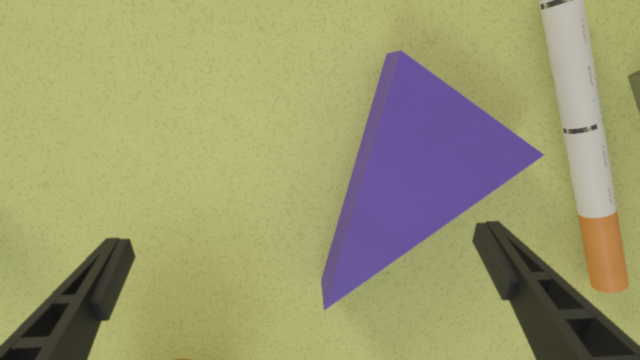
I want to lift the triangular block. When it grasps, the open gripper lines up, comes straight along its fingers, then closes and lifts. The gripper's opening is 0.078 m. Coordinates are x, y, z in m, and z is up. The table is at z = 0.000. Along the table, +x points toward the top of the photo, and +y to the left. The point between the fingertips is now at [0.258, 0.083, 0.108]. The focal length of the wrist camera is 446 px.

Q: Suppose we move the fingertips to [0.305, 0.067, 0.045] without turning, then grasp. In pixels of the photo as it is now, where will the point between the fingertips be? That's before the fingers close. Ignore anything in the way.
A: [348, 41]

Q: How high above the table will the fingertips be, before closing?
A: 0.045 m

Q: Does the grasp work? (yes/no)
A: no
